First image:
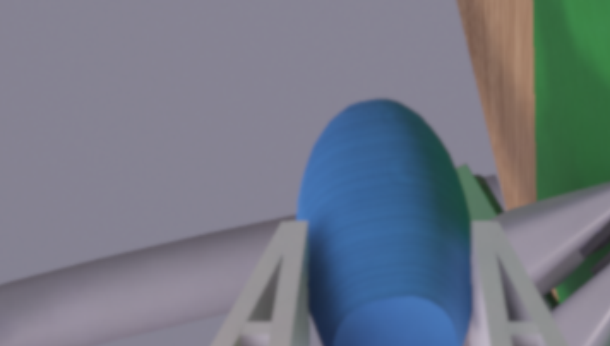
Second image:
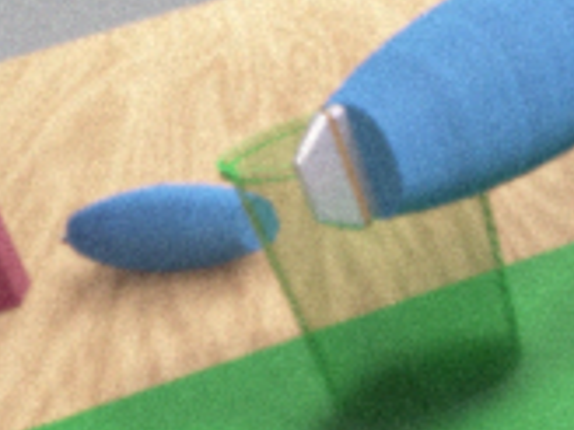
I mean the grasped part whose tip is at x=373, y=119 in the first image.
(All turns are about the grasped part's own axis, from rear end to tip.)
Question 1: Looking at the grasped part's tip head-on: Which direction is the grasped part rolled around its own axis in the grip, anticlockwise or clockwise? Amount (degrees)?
clockwise, 10 degrees
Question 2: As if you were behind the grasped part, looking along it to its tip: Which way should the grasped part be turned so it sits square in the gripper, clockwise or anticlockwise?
clockwise
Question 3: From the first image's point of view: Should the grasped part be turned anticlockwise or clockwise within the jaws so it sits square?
clockwise
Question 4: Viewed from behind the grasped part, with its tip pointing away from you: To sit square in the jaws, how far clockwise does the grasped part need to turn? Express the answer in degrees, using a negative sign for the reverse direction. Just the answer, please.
10
